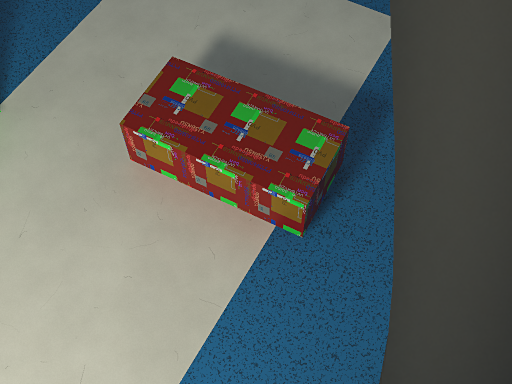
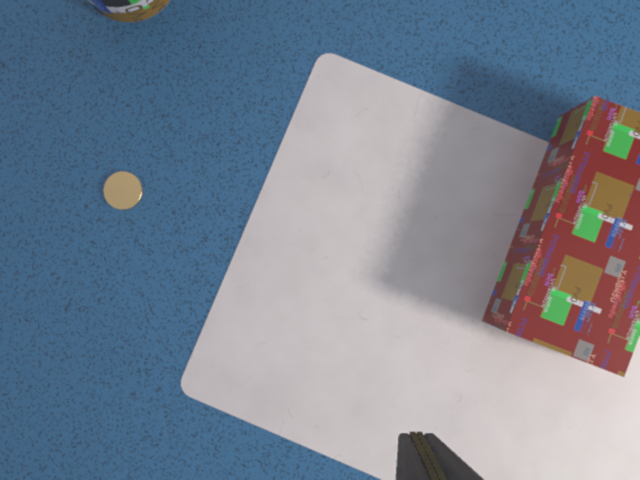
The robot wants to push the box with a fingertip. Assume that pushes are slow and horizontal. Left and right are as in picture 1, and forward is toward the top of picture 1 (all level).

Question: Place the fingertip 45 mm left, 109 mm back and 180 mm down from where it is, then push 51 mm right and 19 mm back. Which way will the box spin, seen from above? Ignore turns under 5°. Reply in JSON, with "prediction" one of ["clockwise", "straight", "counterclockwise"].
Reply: {"prediction": "straight"}
